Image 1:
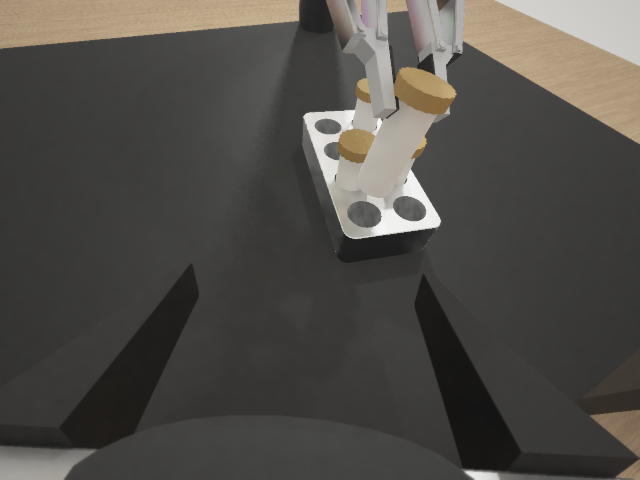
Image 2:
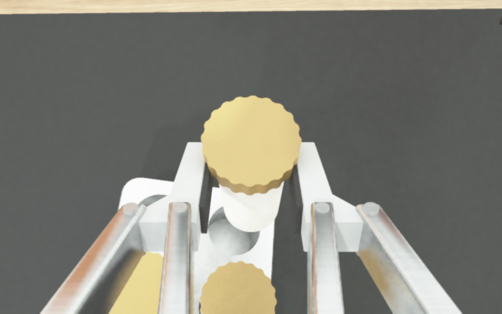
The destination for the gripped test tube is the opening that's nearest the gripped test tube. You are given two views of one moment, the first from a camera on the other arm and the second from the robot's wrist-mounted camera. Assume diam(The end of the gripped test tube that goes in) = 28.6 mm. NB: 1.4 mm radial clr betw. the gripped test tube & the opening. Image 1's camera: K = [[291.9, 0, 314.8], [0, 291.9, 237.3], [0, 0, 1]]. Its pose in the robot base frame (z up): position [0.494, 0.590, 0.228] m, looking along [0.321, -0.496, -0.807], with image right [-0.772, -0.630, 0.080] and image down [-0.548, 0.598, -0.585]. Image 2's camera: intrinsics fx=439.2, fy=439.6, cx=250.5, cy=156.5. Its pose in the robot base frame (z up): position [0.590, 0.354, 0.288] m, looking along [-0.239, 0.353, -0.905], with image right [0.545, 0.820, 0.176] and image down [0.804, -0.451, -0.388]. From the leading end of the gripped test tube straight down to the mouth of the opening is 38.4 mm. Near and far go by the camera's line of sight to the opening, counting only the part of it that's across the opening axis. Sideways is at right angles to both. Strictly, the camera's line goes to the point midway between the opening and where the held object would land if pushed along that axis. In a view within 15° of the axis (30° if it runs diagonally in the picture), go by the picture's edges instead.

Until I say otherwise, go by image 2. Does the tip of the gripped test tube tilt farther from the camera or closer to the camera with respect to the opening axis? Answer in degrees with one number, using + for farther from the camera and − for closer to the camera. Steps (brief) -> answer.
Tip at (251, 205)
50 mm back along its center line: (251, 170)
If it were straight, that would be at (272, 171)
The difference has a component of 9.5 px closer to the camera
At about 2.17 px/mm, that's 9.5 / 2.17 = 4.4 mm
Its back end leans asin(4.4 / 50) = 5° that way, so its tip points farther from the camera
Answer: 5
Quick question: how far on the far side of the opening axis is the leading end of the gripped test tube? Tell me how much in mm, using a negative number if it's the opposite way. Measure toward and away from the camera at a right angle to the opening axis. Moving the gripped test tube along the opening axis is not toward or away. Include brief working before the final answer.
Image 2: tip at (251, 205), opening at (234, 228)
Image 1: tip at (372, 185), opening at (364, 213)
Let g be the gap along the axis, d the offset away from image 2's camera, and s the offset to the right in image 2
s ≈ 1.3 mm
In image 2 it looks 14.8 mm out along the axis: 0.28 g + 0.96 d - 0.01 s = 14.8
In image 1 it looks 22.7 mm out along the axis: 0.68 g - 0.73 d - 0.09 s = 22.7
Solving: g = 38.2 mm, d = 4.3 mm
Answer: 4.3
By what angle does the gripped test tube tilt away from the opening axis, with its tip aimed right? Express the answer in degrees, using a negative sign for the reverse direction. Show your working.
Tip at (251, 205)
50 mm back along its center line: (251, 170)
If it were straight, that would be at (272, 171)
The difference has a component of 18.2 px left
At about 2.38 px/mm, that's 18.2 / 2.38 = 7.6 mm
Its back end leans asin(7.6 / 50) = 9° that way, so its tip points right
Answer: 9
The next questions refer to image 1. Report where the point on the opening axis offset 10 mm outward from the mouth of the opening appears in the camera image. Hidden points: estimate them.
(366, 206)
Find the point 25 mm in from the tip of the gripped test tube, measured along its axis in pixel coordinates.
(386, 160)
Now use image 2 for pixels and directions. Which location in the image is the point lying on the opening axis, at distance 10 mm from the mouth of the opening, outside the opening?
(236, 224)
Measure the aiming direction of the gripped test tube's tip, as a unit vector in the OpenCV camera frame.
[0.00, 0.39, 0.92]
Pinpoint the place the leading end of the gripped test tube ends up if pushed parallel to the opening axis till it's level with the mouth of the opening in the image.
(239, 223)
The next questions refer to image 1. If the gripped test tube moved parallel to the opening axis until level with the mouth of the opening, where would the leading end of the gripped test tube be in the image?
(362, 217)
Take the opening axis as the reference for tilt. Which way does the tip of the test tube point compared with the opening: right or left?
Left
